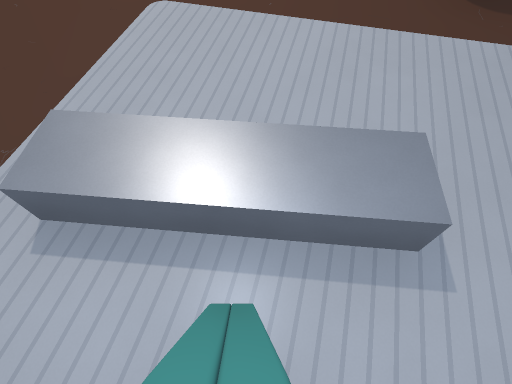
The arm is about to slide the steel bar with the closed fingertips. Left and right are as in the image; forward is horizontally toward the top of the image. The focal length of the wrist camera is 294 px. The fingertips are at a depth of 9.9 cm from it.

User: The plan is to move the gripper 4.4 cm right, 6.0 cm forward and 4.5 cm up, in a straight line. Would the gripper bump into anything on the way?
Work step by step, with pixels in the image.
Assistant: Path of the gripper's tip: (231, 310) to (369, 80)
Height above the table: 1.4 cm to 6.0 cm
Nothing is in the way.
Answer: No.
